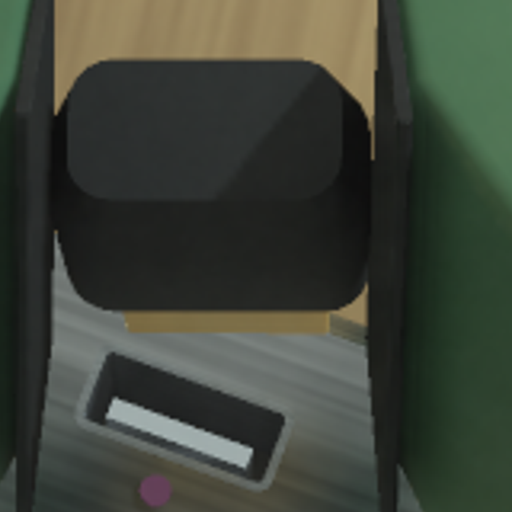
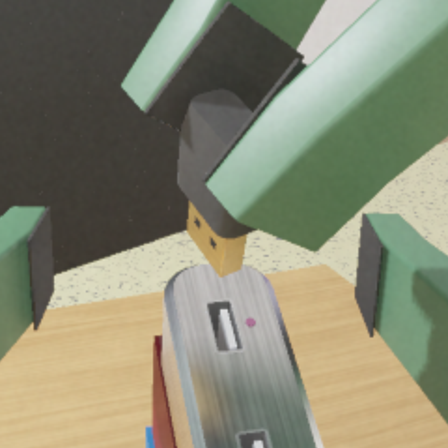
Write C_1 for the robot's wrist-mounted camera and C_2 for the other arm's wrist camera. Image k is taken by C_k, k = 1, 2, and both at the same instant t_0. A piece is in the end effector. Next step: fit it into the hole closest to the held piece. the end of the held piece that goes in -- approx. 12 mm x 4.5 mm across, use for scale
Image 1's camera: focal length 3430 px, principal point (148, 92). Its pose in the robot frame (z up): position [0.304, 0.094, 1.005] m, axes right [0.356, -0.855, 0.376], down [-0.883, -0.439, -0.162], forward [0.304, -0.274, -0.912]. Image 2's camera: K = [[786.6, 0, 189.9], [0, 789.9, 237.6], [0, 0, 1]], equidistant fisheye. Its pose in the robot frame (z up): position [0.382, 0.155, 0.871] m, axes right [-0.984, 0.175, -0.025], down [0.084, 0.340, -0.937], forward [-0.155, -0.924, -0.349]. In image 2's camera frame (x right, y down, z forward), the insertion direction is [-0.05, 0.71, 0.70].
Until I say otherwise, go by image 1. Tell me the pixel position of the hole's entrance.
(184, 417)
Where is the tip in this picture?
(228, 297)
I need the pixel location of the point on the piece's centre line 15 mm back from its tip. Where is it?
(217, 219)
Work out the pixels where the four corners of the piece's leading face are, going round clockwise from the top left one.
(128, 261), (330, 261), (330, 335), (126, 333)
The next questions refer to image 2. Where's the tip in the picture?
(213, 250)
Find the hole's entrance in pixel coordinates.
(224, 325)
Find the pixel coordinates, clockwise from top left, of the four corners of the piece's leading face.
(186, 232), (207, 224), (242, 269), (220, 278)
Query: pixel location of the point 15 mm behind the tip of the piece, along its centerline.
(221, 189)
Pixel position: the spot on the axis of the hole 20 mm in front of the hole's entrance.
(233, 253)
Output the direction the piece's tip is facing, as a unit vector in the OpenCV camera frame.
[-0.06, 0.67, 0.74]
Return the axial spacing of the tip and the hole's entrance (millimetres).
19.4
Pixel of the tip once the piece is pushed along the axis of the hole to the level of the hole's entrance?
(206, 321)
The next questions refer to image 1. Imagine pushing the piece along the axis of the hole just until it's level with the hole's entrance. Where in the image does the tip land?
(225, 380)
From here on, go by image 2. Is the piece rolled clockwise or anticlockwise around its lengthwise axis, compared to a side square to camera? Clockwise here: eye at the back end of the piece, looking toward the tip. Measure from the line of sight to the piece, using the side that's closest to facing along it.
anticlockwise
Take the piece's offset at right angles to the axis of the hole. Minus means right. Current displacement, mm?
3.5 mm
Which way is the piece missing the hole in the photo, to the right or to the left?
It's missing it to the left.
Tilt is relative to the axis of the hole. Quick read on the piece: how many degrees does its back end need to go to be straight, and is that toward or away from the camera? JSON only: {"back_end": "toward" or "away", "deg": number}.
{"back_end": "away", "deg": 3}
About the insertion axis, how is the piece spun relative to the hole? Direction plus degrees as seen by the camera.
CCW 20°
